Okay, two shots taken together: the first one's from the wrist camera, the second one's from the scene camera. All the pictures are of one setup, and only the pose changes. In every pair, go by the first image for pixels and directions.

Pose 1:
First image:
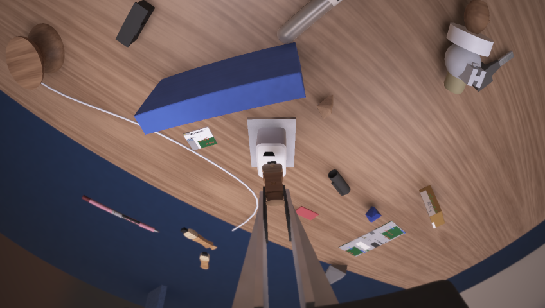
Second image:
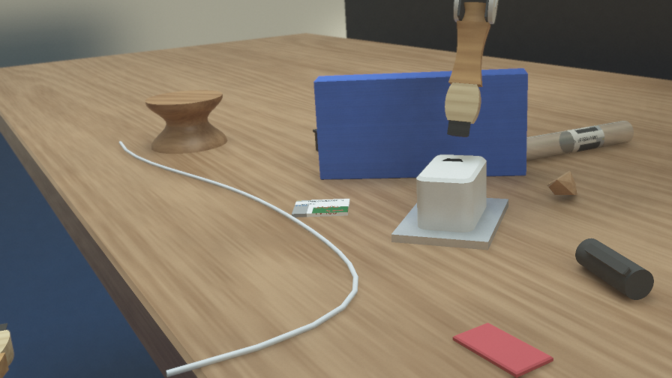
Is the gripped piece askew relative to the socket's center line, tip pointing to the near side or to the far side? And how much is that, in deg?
21 deg to the far side
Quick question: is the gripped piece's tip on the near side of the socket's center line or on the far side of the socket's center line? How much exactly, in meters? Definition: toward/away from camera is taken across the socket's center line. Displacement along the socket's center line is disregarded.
0.0001 m to the far side
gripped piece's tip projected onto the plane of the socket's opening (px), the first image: (272, 154)
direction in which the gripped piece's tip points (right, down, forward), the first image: [-0.04, -0.35, 0.94]

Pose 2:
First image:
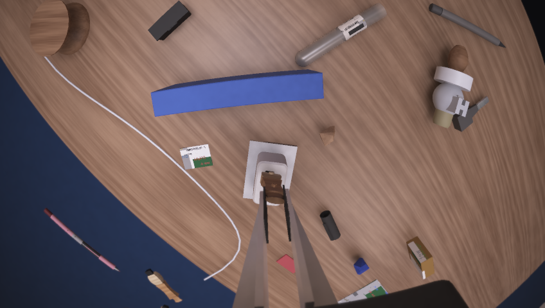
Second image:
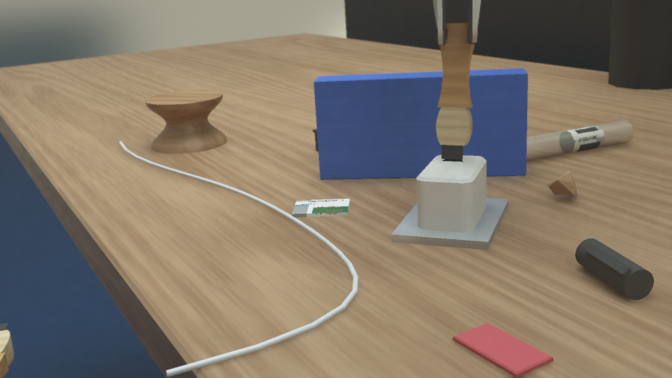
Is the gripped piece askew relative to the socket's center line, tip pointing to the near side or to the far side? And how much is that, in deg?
9 deg to the far side
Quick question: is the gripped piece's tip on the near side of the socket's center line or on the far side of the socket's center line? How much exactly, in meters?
0.0001 m to the near side
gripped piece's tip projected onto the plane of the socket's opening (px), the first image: (269, 173)
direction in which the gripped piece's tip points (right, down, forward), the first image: [-0.07, -0.19, 0.98]

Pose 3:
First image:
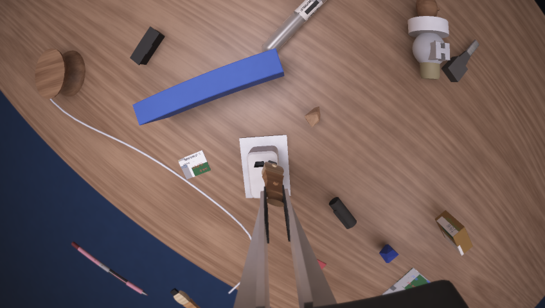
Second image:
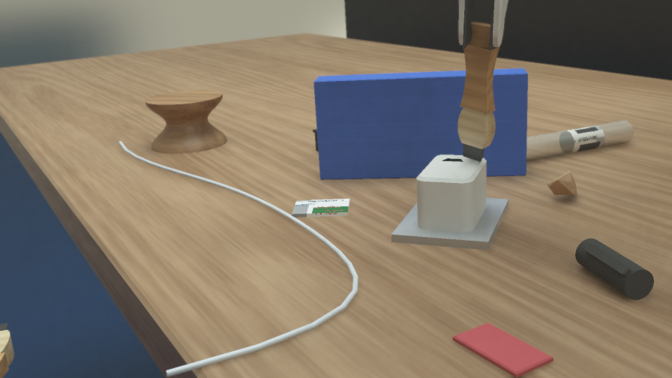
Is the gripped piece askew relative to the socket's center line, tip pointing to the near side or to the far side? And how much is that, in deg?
5 deg to the near side
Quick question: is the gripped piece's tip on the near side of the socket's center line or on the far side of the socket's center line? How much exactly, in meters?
0.0043 m to the near side
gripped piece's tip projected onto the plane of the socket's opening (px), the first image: (272, 163)
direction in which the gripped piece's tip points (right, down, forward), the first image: [-0.04, -0.35, 0.94]

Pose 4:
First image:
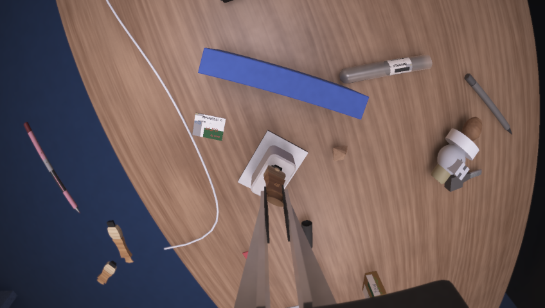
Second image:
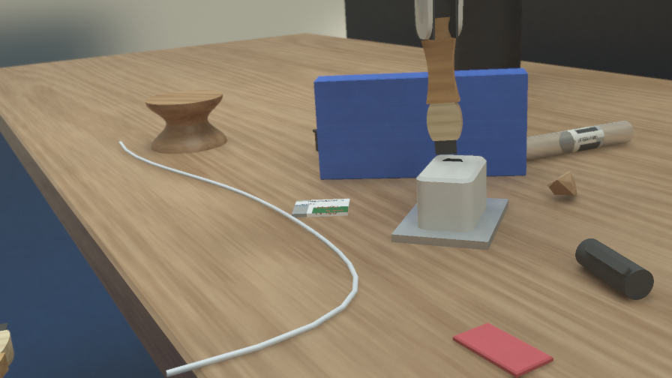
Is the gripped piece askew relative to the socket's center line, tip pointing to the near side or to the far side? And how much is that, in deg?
6 deg to the far side
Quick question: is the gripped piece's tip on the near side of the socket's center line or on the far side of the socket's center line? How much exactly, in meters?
0.0017 m to the near side
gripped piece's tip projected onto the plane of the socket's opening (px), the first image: (274, 167)
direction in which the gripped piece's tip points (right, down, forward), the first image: [0.00, -0.27, 0.96]

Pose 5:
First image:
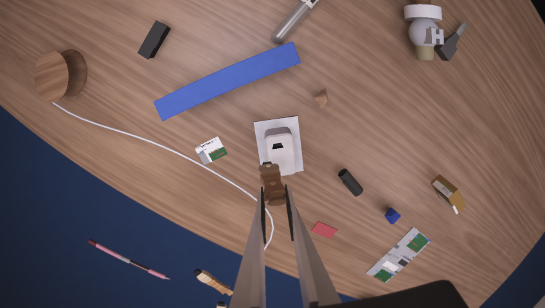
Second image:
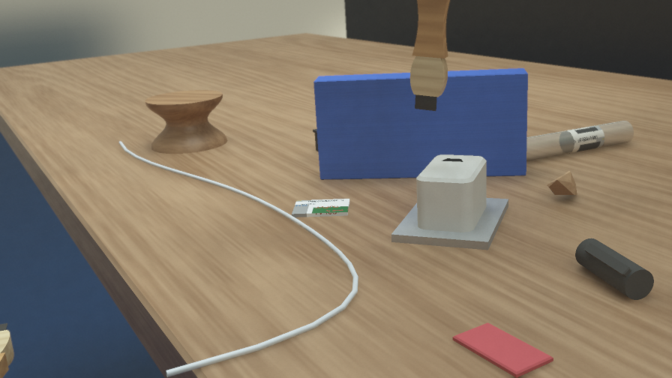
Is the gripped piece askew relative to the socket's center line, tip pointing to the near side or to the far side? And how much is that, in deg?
0 deg
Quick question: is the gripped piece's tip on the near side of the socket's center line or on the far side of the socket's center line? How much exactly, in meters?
0.0069 m to the far side
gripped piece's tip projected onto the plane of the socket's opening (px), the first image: (266, 153)
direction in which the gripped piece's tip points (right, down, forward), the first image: [-0.12, -0.34, 0.93]

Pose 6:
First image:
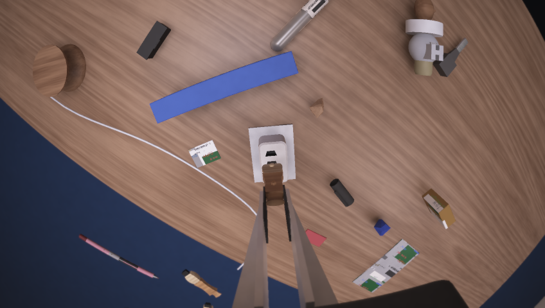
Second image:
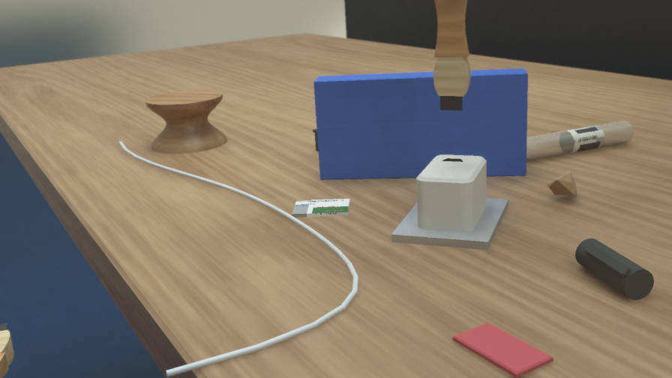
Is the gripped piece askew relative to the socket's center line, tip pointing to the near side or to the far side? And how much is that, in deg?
0 deg
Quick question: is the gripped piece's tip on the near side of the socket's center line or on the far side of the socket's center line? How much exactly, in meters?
0.0000 m
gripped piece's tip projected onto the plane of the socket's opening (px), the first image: (270, 153)
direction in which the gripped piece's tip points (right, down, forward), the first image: [-0.04, -0.35, 0.94]
